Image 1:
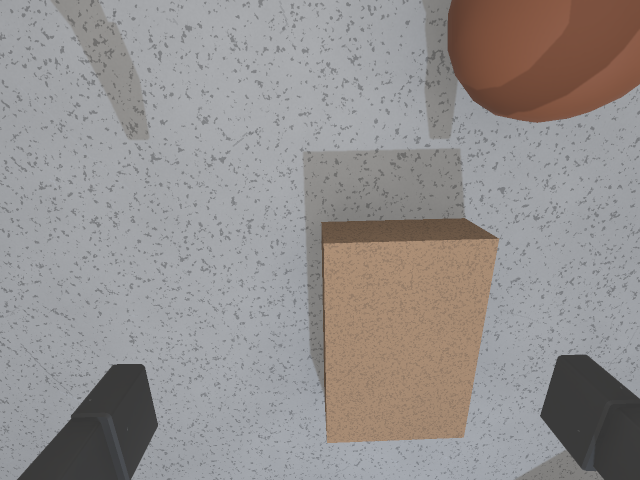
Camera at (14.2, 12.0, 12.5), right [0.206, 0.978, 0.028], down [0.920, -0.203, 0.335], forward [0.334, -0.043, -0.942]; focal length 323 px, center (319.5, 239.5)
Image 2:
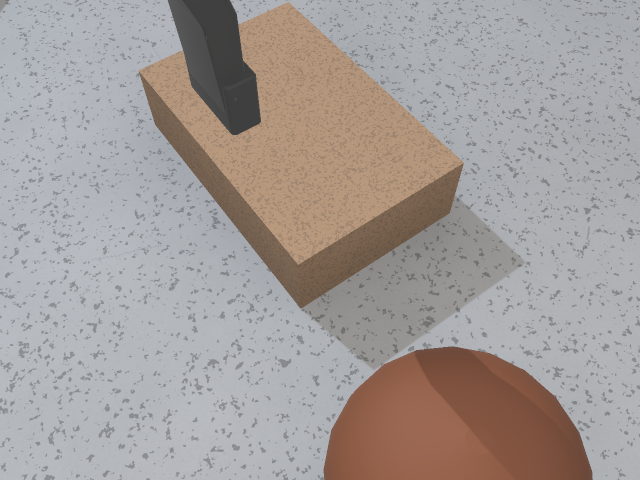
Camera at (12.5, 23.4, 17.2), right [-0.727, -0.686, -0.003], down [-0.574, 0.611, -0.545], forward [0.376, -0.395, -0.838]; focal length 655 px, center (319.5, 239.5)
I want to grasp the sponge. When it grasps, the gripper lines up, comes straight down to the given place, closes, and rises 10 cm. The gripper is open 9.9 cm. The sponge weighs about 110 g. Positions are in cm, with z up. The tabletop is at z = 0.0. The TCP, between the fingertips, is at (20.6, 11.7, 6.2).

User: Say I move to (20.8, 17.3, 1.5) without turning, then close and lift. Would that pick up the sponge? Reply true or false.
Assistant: false
